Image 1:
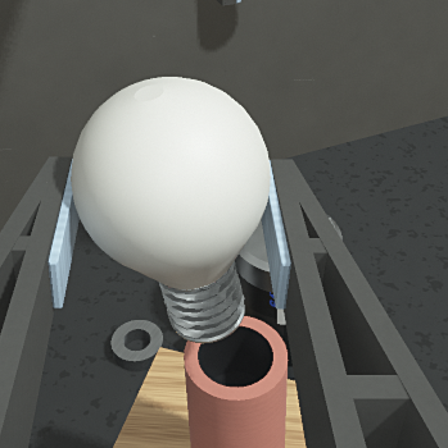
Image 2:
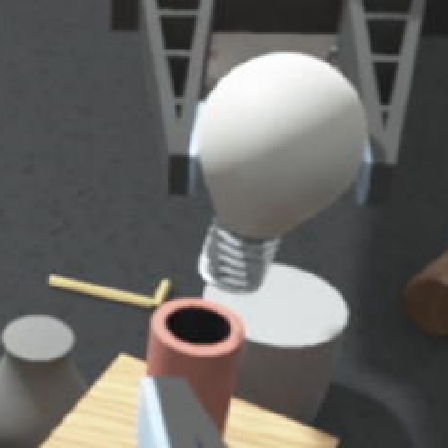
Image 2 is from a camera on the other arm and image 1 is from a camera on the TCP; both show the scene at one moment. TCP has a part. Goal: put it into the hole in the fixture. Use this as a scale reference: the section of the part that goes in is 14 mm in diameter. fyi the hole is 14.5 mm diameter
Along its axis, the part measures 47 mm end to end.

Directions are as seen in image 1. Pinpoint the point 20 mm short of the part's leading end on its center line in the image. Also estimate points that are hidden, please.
(186, 231)

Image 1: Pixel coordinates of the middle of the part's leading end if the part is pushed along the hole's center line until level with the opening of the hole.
(210, 361)

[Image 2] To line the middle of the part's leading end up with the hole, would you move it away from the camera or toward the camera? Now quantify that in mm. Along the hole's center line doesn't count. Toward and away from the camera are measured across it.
1.6 mm toward

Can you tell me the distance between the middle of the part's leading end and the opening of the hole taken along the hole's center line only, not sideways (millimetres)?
12.9

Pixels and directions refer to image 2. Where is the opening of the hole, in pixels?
(198, 325)

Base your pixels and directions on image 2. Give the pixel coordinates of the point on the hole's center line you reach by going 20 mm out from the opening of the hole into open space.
(210, 247)

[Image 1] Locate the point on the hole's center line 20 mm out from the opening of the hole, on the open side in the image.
(233, 278)

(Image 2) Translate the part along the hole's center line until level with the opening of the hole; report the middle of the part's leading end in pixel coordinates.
(221, 324)

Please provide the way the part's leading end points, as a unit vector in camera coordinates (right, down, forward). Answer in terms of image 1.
[0.20, 0.84, 0.51]

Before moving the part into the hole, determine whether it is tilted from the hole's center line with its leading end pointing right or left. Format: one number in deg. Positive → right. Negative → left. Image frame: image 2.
-8

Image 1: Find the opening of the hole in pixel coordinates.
(235, 354)

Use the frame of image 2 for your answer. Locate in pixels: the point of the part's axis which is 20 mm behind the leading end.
(259, 193)

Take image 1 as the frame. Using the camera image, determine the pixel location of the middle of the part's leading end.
(208, 313)

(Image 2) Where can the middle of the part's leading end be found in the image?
(229, 275)
